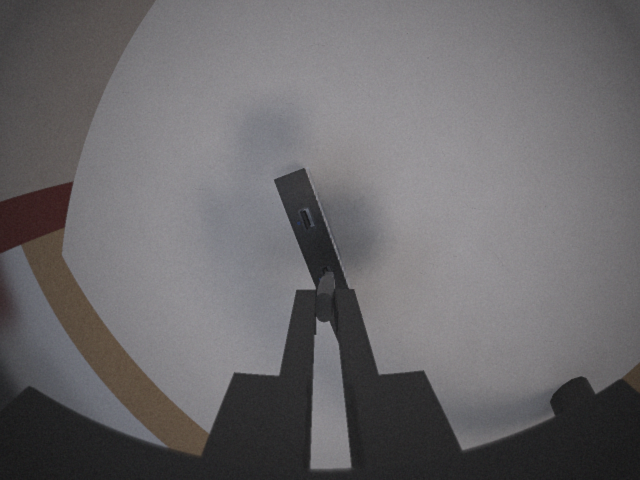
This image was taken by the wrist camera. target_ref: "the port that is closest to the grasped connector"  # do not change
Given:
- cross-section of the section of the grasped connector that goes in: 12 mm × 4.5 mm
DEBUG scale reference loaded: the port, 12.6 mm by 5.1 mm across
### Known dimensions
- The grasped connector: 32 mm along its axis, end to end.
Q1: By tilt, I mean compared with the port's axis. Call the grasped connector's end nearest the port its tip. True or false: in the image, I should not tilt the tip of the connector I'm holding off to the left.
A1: False

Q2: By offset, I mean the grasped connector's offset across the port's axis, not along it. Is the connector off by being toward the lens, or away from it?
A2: Toward the lens, 1.3 mm.

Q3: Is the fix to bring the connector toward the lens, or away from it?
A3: Away from the lens, 1.3 mm.

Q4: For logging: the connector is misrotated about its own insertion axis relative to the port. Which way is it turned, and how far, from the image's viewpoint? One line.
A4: clockwise 20 degrees

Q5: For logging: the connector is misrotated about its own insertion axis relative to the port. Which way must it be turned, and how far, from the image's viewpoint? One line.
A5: counterclockwise 20 degrees

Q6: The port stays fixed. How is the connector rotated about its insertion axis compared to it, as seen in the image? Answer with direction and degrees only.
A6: clockwise 20 degrees
